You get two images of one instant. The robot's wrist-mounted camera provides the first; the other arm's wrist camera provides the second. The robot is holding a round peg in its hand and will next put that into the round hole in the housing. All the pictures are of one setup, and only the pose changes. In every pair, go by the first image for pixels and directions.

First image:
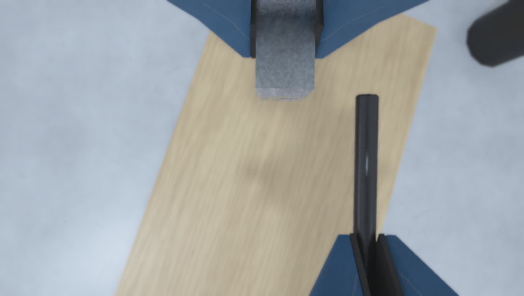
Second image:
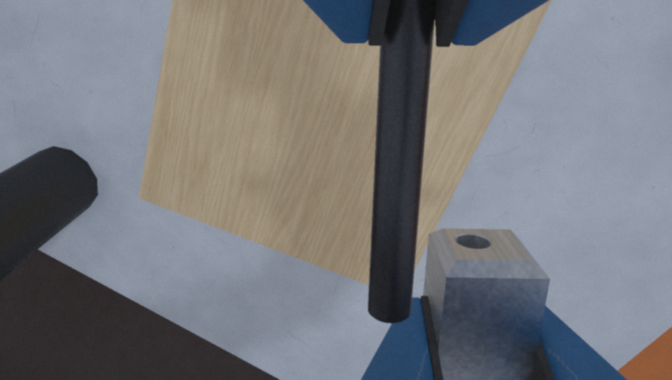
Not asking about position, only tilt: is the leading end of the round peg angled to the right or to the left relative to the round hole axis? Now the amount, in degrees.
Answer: 0°

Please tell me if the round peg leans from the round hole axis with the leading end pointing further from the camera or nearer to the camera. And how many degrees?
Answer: 0°

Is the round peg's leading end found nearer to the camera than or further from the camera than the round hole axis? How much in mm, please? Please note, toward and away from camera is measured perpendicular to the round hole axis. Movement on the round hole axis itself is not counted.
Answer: Nearer, 23.6 mm
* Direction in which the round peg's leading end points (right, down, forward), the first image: [0.01, -1.00, -0.02]

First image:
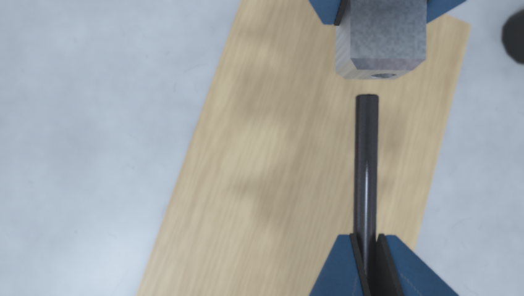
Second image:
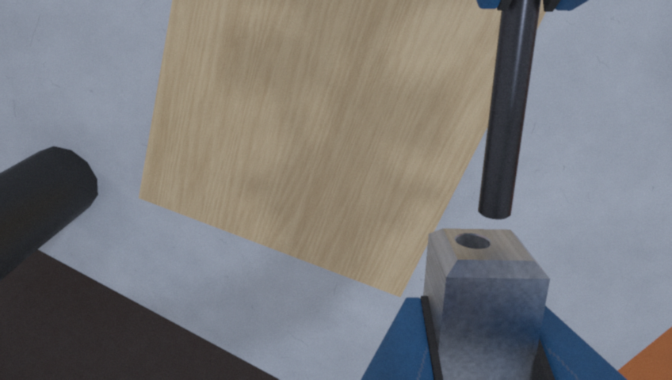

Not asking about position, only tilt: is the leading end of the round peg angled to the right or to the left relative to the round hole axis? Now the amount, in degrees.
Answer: Right, 1°

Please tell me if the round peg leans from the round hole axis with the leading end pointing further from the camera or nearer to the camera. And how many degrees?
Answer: Nearer, 1°

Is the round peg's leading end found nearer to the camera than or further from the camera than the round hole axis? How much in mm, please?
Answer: Further, 0.4 mm
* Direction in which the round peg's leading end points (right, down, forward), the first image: [0.01, -1.00, -0.02]
